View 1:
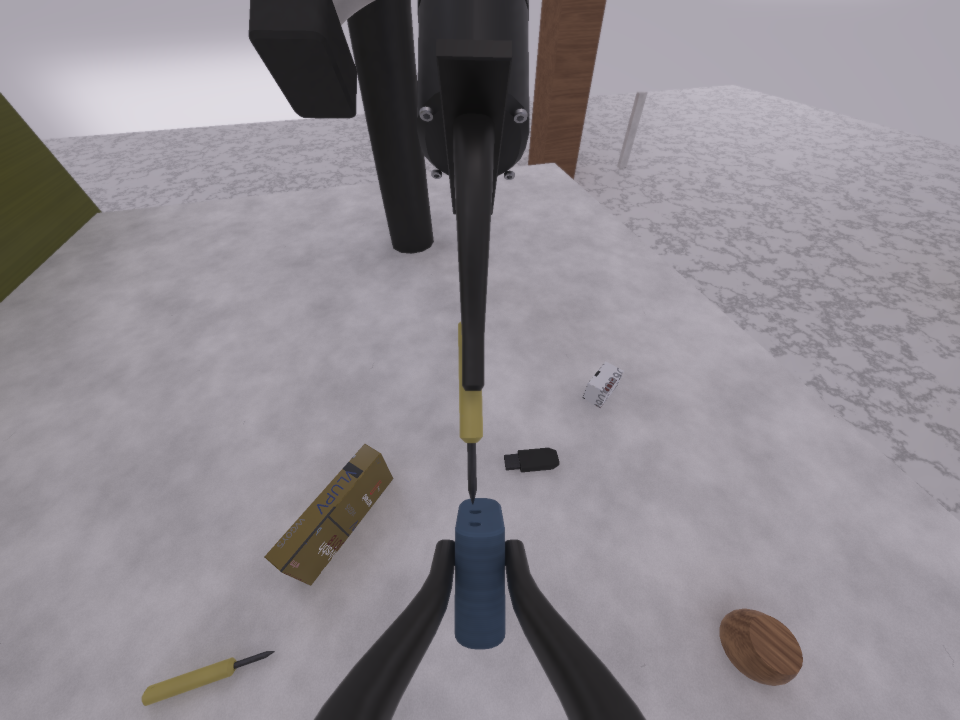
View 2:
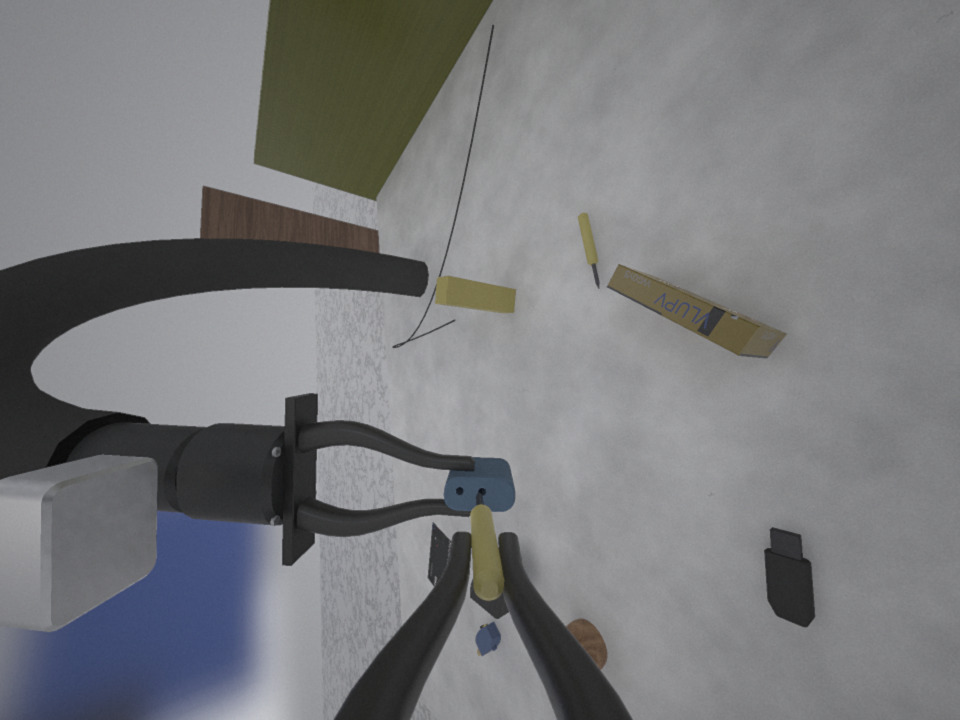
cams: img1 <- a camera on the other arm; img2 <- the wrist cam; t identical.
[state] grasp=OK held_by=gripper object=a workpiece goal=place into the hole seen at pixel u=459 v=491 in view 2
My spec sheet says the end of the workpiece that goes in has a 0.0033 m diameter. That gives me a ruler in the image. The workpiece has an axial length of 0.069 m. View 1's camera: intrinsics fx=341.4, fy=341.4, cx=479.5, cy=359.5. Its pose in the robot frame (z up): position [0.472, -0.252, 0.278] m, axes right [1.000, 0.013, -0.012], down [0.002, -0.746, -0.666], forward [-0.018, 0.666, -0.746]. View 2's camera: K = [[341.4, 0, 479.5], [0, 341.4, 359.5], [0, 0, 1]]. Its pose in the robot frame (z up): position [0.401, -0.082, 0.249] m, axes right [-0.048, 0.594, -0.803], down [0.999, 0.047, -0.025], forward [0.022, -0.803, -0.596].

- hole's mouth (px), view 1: (475, 523)
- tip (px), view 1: (472, 504)
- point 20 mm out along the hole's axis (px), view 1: (475, 462)
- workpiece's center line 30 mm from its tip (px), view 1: (471, 419)
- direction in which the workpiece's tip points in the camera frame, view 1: [0.02, 0.99, -0.14]
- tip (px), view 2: (478, 492)
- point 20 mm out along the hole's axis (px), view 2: (456, 510)
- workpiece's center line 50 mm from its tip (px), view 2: (485, 551)
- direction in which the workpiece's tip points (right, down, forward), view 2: [-0.05, 0.00, 1.00]
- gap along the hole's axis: 3.2 mm
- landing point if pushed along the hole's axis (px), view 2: (478, 490)
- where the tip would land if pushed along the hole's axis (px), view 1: (472, 513)
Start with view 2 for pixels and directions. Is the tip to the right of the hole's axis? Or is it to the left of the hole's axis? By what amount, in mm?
right, 9.1 mm
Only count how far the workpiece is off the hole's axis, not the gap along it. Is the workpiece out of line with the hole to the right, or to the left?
right
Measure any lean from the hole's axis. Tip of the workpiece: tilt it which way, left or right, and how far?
4° to the right
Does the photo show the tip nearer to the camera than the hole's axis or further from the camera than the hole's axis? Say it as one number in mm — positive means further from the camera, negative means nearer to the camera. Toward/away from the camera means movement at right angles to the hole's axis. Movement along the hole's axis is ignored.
-1.8
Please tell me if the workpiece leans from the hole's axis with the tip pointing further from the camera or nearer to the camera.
further
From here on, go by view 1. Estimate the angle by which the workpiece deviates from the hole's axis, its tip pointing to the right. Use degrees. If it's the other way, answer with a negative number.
+1
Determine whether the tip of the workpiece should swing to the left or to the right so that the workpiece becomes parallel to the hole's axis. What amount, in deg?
left, 1°
